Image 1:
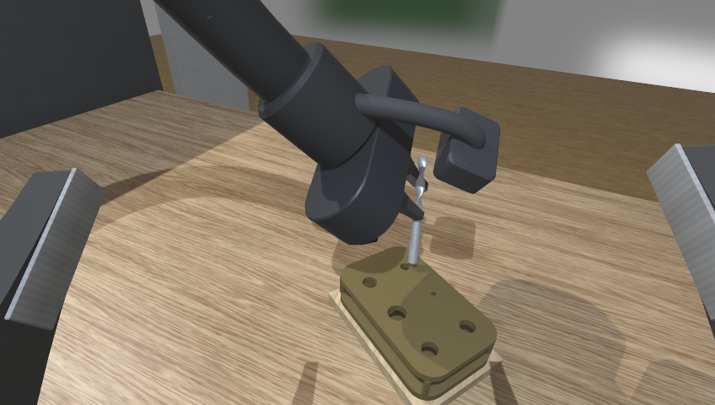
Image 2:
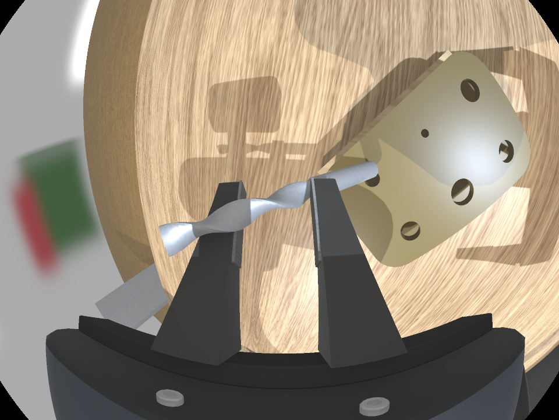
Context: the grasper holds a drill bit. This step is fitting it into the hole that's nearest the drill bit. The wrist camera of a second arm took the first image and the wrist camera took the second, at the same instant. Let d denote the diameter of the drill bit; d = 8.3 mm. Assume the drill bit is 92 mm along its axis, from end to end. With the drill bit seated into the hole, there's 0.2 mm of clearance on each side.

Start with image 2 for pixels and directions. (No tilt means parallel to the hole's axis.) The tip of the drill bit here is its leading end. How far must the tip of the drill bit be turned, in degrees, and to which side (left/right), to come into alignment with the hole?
28 degrees, left

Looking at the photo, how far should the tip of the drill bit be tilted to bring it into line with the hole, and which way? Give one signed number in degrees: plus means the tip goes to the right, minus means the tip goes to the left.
-28°

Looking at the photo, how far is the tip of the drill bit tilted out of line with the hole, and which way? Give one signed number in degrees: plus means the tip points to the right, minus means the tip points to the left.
28°

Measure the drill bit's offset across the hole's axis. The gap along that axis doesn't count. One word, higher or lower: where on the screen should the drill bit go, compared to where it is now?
lower

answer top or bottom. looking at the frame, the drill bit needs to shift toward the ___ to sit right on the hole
bottom

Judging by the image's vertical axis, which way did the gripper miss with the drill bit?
Up
